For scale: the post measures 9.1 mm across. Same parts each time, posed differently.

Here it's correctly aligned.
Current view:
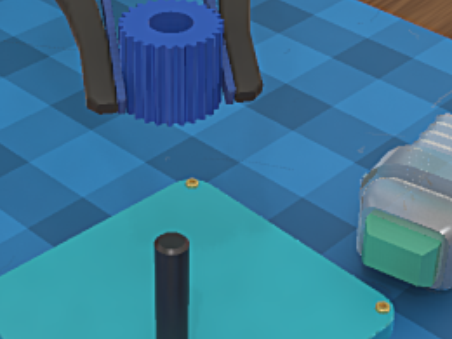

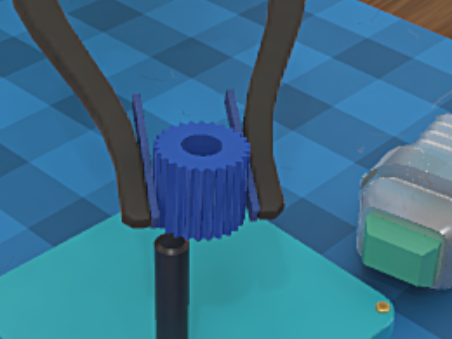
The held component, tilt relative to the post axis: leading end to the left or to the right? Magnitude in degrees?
Left, 2°

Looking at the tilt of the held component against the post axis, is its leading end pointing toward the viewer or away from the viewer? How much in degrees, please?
Toward, 3°
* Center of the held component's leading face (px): [198, 213]
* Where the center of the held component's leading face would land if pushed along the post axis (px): [197, 239]
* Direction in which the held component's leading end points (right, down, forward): [-0.05, 0.86, 0.51]

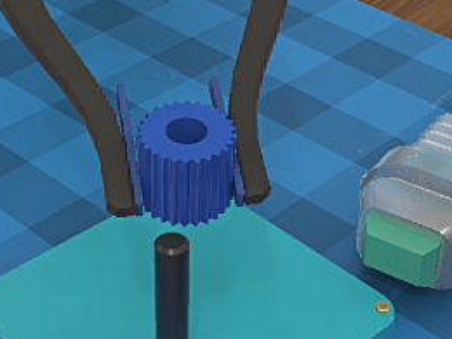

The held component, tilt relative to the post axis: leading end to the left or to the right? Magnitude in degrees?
Left, 1°

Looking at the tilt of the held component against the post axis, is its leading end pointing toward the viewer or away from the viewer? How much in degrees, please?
Away, 5°
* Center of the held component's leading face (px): [185, 194]
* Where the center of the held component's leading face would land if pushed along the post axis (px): [185, 239]
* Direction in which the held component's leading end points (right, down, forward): [-0.03, 0.78, 0.63]

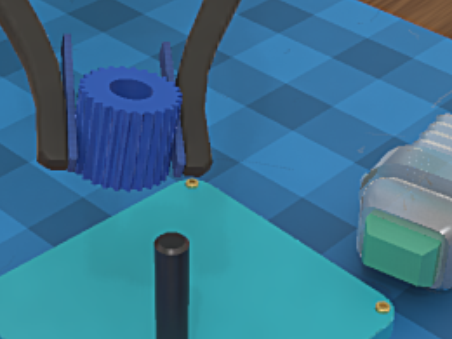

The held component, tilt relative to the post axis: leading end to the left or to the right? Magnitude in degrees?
Left, 9°

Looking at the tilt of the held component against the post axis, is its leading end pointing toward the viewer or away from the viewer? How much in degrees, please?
Toward, 5°
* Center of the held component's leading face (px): [119, 164]
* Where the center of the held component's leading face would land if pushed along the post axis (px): [122, 257]
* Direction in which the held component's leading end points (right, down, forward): [-0.17, 0.86, 0.47]
